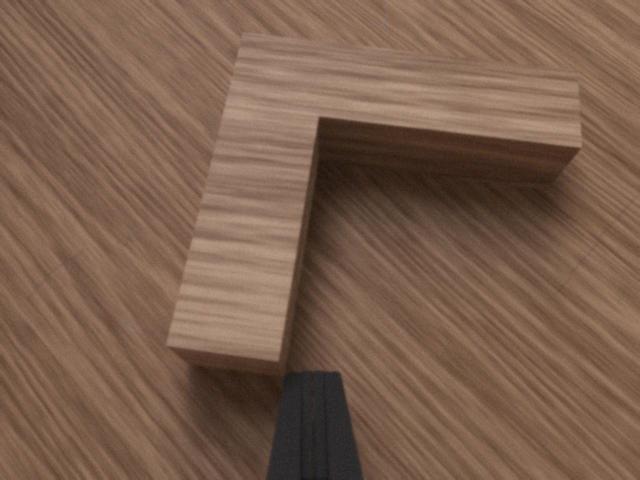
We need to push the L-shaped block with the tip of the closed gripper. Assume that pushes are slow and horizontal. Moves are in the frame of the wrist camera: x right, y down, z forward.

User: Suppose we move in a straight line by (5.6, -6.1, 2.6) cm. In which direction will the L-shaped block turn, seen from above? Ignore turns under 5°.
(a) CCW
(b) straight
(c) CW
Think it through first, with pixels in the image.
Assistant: The push goes from (313, 381) to (520, 130).
In the image, it goes mostly up.
The center of mass is at (343, 161). Projected to the push's height, it's at (342, 169).
The push's line passes right of the center of mass.
Pushing up, right of the center of mass, turns it counterclockwise.
Answer: a

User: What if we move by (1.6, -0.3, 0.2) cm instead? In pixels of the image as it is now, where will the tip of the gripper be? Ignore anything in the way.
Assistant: (384, 368)

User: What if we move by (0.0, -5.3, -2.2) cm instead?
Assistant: (311, 122)

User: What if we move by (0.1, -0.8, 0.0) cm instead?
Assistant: (317, 346)
